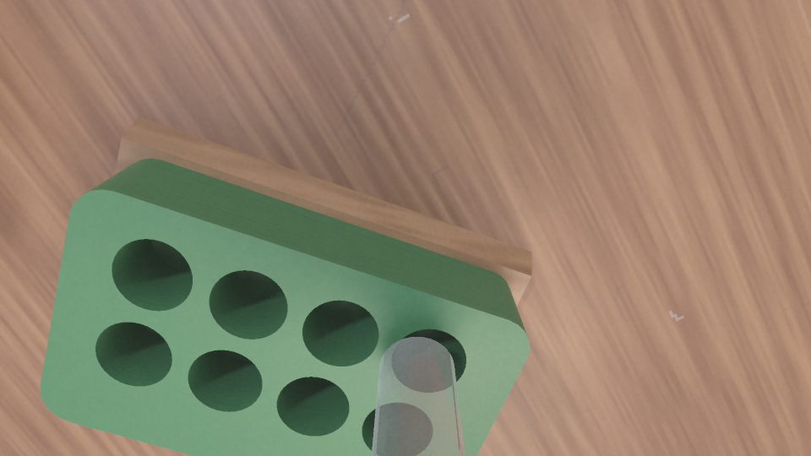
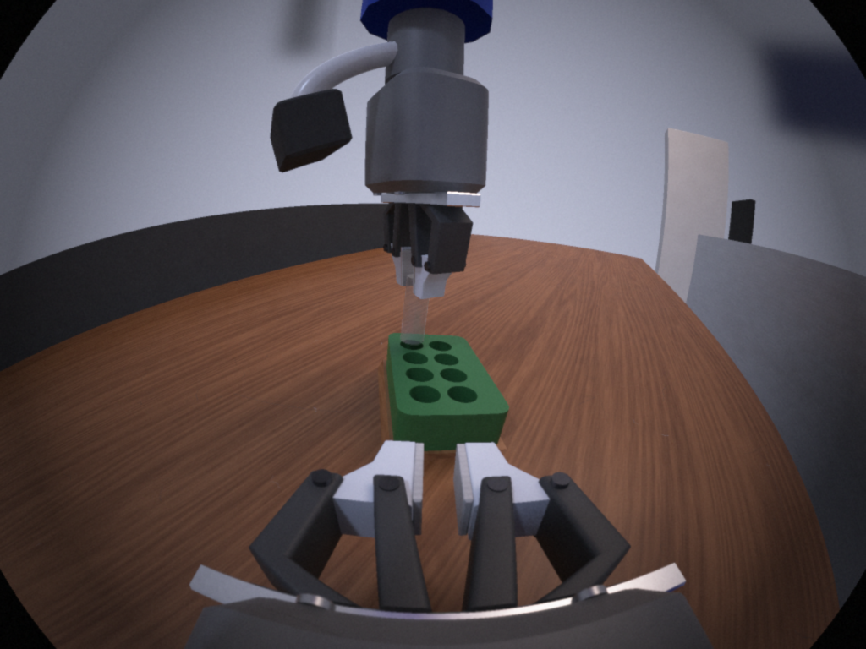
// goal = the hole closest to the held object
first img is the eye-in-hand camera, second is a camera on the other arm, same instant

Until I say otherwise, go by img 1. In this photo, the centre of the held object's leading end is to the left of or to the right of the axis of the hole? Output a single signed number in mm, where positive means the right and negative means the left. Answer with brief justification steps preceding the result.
Tip at (416, 366), hole at (428, 361)
Gap along the axis ≈ 3.9 mm
Pushed straight in, it lands at (416, 354)
Its miss has a component of 12.1 px to the left
Scale that way ≈ 5.05 px/mm
Offset = 12.1 / 5.05 = 2.4 mm
Answer: -2.4

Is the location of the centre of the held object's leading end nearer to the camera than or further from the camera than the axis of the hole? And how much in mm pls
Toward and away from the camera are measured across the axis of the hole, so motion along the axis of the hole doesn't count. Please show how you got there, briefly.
Img 1: tip at (416, 366), hole at (428, 361)
Img 2: tip at (411, 340), hole at (411, 344)
Let g be the gap along the axis, d the offset away from img 1's camera, and s the offset to the right in img 1
s ≈ -2.4 mm
In img 1 it looks 0.7 mm out along the axis: 0.56 g + 0.83 d + 0.01 s = 0.7
In img 2 it looks 2.4 mm out along the axis: 0.91 g + 0.22 d + 0.35 s = 2.4
Solving: g = 4.0 mm, d = -1.8 mm
Answer: 1.8 mm nearer

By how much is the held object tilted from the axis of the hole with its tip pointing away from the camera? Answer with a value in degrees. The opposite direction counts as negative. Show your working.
If it were straight, the held object would be seen about 35° from end-on
It's seen about 34° from end-on
Its rear end leans 35 - 34 = 1° nearer to the camera, so its tip points further from the camera
Answer: +1
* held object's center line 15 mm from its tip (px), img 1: (417, 418)
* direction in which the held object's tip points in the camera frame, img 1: [0.01, -0.36, 0.93]
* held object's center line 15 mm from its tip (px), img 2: (414, 317)
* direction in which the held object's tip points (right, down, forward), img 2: [-0.13, 0.92, 0.36]
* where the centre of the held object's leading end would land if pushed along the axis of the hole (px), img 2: (411, 346)

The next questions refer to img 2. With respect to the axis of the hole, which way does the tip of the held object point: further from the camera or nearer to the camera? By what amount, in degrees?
1° further

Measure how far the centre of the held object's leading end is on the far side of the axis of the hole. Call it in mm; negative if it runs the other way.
-3.0

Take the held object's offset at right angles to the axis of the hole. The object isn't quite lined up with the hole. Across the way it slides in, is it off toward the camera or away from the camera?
toward
